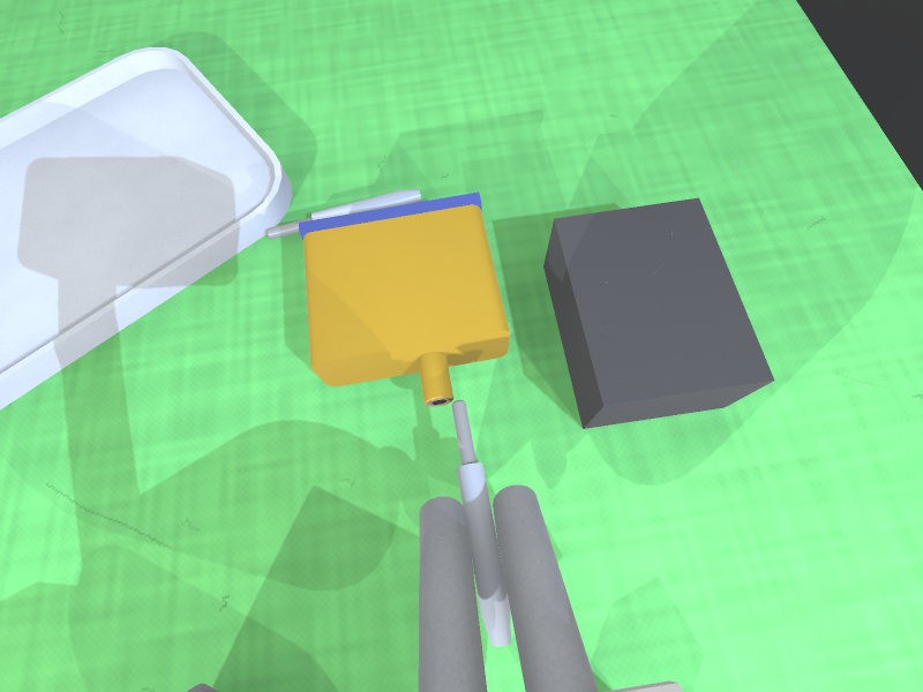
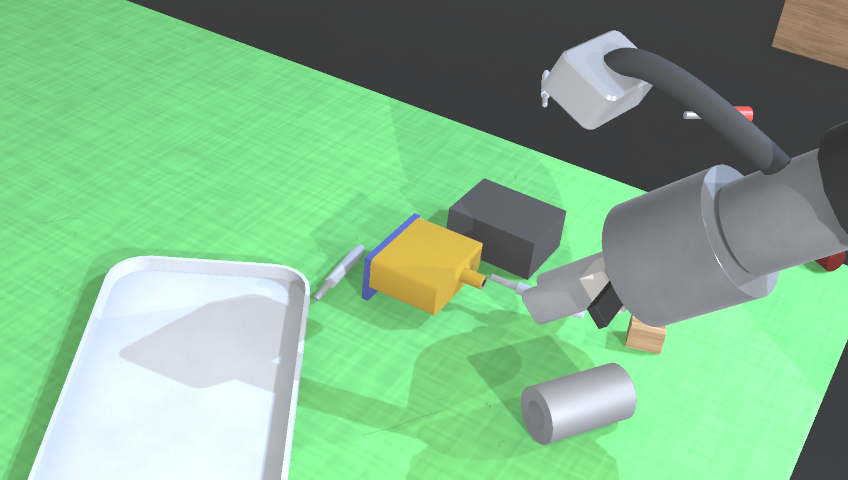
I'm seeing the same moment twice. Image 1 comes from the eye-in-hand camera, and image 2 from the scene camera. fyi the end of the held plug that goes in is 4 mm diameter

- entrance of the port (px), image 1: (439, 402)
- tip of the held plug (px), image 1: (458, 401)
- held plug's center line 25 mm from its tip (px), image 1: (474, 492)
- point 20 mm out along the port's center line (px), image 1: (450, 472)
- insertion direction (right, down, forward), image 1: [-0.17, -0.91, 0.38]
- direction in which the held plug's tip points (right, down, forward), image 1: [-0.17, -0.91, 0.38]
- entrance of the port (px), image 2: (483, 283)
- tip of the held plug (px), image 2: (490, 276)
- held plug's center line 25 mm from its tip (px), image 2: (528, 292)
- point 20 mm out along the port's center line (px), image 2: (514, 295)
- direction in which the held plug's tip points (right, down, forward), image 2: [-0.86, -0.35, 0.36]
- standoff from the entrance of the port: 1 mm
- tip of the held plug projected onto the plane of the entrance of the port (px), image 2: (488, 275)
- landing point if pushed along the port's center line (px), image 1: (457, 396)
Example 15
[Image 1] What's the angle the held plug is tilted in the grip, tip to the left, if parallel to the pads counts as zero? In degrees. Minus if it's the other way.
1.7
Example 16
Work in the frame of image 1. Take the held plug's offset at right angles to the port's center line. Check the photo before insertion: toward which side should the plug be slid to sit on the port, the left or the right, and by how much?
The left, 5 mm
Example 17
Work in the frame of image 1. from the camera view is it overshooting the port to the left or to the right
to the right
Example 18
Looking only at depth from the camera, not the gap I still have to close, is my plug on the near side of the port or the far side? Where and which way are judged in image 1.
It's on the near side.
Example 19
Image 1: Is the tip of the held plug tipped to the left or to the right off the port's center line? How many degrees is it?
0.0°
